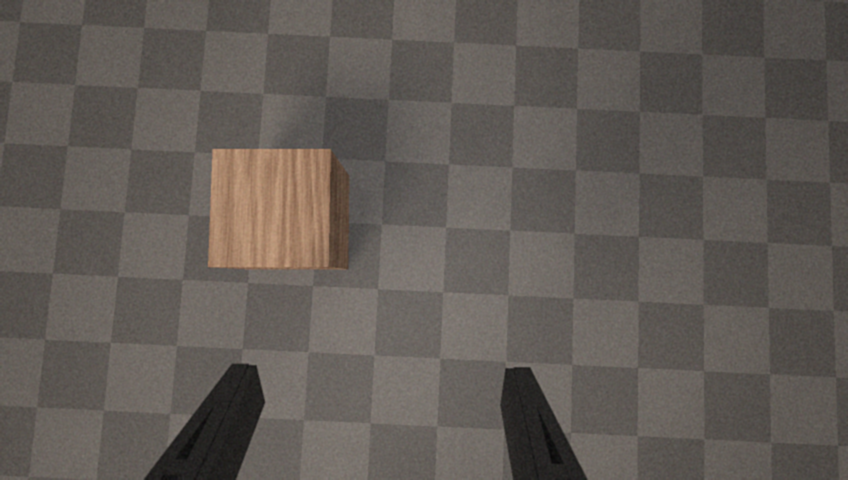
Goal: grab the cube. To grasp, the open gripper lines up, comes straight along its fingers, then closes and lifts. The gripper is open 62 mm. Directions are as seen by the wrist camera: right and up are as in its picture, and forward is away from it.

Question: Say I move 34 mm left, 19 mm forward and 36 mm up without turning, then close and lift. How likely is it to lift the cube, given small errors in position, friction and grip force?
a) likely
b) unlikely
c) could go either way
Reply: c

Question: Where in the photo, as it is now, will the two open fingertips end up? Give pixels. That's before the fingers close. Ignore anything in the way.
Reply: (168, 243) and (376, 246)

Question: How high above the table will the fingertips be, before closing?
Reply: 37 mm

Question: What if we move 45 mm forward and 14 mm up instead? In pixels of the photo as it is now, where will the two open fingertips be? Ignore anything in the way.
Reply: (307, 305) and (480, 307)

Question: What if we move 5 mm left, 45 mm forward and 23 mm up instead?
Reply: (294, 277) and (467, 279)

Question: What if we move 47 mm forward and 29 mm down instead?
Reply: (308, 422) and (479, 424)

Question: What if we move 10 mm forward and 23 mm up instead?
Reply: (274, 291) and (496, 293)

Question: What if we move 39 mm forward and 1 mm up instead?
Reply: (302, 345) and (482, 347)

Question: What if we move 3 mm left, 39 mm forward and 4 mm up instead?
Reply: (295, 336) and (475, 338)
